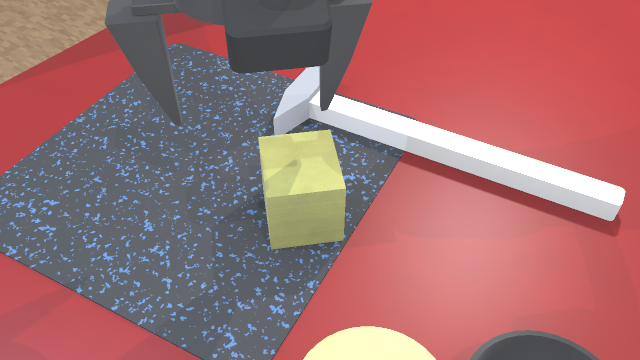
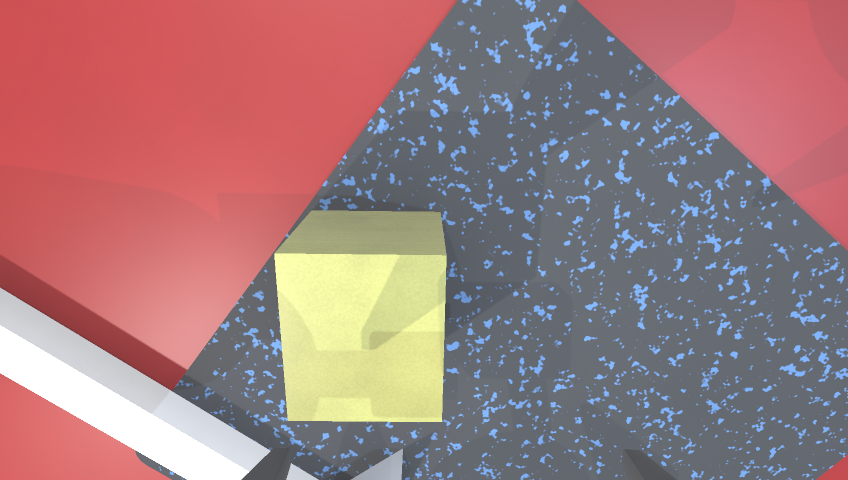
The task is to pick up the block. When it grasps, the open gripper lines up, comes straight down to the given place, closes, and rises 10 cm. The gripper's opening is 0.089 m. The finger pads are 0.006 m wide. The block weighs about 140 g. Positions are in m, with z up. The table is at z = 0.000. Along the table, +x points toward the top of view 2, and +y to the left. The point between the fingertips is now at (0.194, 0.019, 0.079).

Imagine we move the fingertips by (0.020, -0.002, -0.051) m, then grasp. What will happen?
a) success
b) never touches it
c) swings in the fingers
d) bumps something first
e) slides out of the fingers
d

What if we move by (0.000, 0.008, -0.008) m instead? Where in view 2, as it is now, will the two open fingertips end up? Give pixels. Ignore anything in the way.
(268, 433) and (581, 435)

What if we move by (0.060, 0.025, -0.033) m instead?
(219, 205) and (520, 207)

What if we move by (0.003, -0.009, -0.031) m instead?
(341, 379) and (614, 381)

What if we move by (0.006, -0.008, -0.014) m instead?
(328, 404) and (634, 406)

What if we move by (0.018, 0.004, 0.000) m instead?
(269, 395) and (615, 397)

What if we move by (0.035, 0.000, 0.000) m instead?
(279, 337) and (638, 339)
